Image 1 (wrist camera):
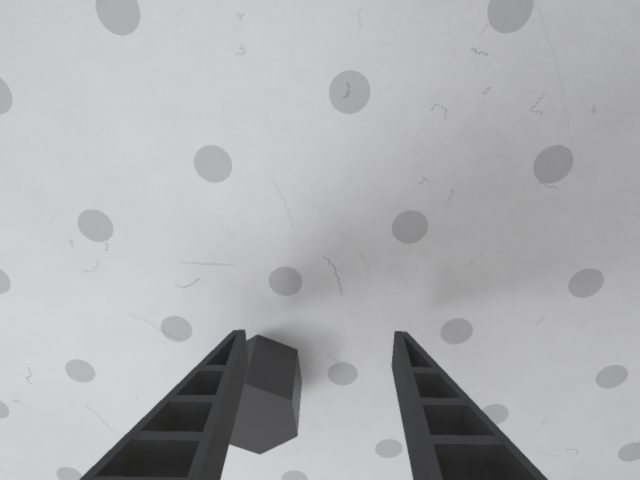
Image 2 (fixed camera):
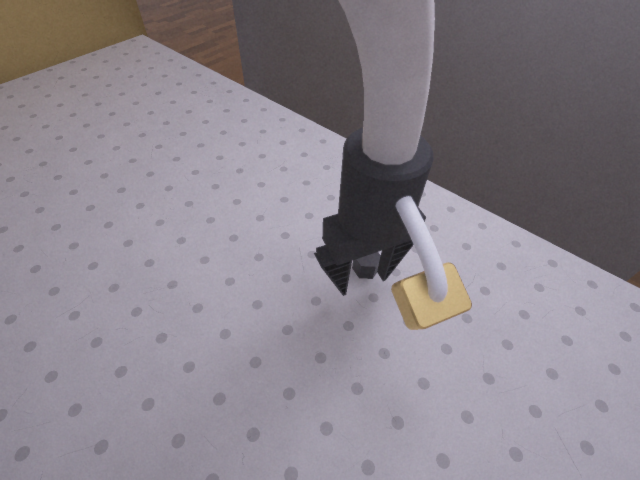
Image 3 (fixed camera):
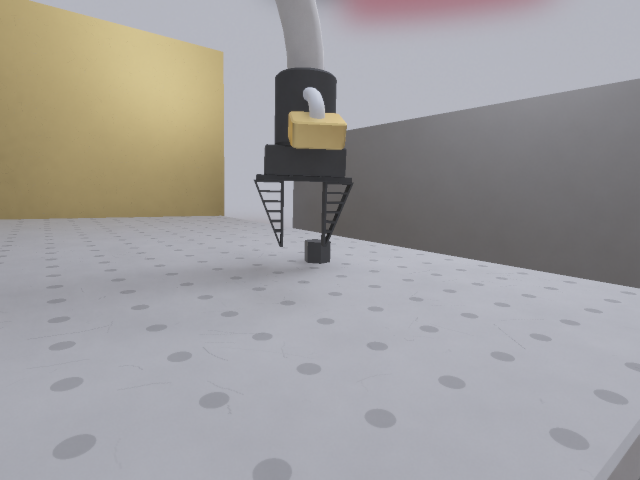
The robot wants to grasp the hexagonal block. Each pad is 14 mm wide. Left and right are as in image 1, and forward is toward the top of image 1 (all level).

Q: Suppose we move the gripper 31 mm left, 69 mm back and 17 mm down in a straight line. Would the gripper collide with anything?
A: Yes
